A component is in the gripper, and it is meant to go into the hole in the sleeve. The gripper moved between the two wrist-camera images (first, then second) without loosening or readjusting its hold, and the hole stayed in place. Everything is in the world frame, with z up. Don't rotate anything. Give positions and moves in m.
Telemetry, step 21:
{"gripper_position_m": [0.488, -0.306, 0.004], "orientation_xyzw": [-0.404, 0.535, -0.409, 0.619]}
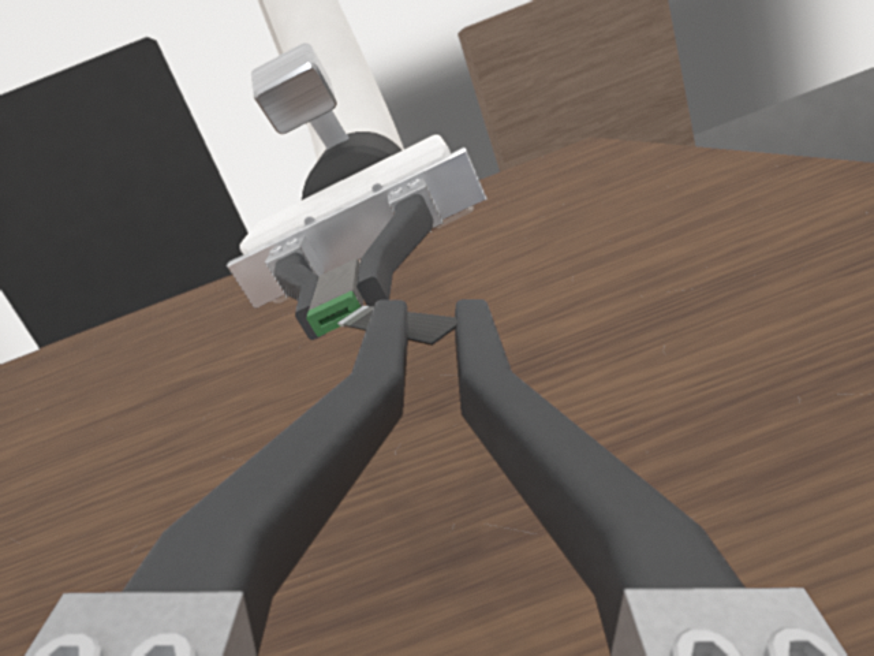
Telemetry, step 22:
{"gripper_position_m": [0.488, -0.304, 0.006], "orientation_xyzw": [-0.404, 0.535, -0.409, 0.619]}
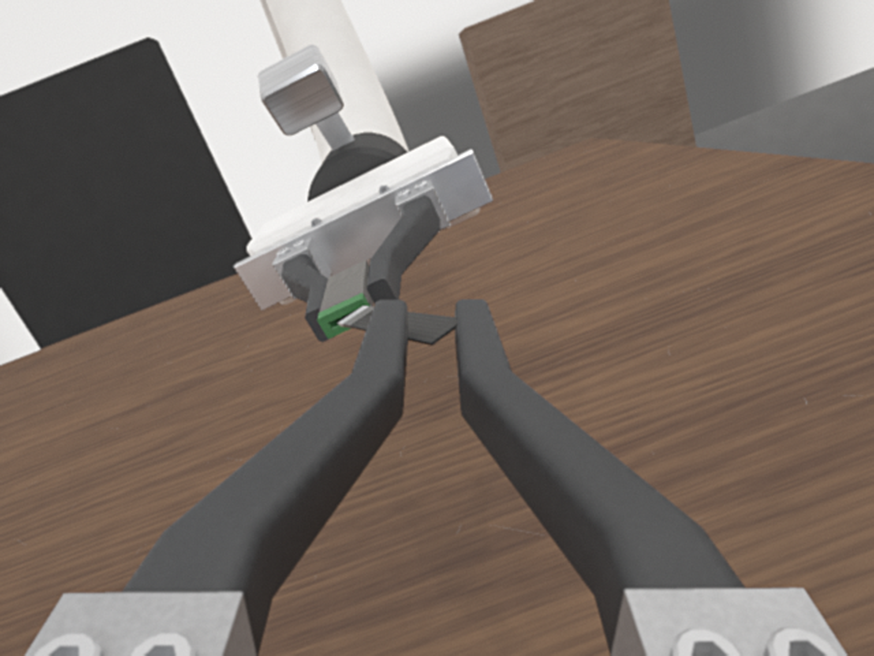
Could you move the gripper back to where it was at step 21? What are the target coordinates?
[0.488, -0.306, 0.004]
